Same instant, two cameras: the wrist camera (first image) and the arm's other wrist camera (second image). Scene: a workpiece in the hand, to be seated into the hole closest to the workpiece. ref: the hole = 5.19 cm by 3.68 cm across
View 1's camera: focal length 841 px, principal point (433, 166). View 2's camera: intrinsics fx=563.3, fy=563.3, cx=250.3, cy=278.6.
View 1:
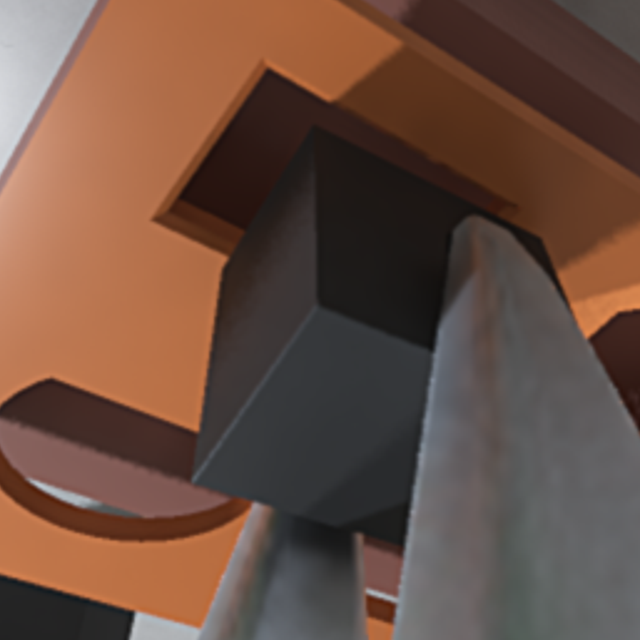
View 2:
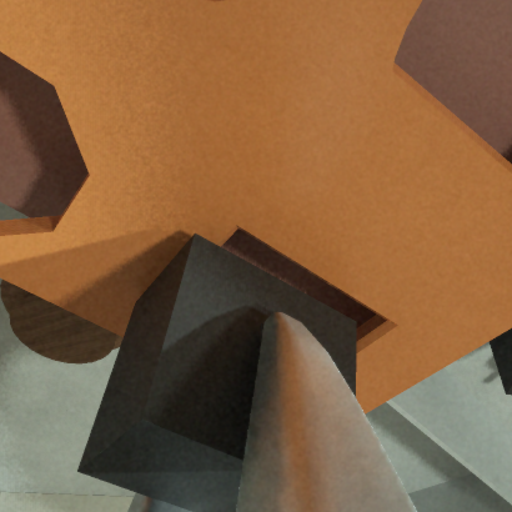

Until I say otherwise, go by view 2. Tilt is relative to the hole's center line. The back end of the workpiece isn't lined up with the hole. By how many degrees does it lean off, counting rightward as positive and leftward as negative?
-4°

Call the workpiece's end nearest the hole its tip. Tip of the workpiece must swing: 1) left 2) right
1

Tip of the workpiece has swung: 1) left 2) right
2

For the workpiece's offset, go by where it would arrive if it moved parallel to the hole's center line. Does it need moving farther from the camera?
Yes.

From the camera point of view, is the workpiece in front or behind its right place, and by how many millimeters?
In front, 6.2 mm

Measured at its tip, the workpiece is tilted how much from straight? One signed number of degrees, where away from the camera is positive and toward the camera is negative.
-5°

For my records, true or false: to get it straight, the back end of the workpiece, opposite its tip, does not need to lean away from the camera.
True

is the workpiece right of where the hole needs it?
no

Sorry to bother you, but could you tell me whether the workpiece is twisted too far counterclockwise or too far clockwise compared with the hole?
Counterclockwise
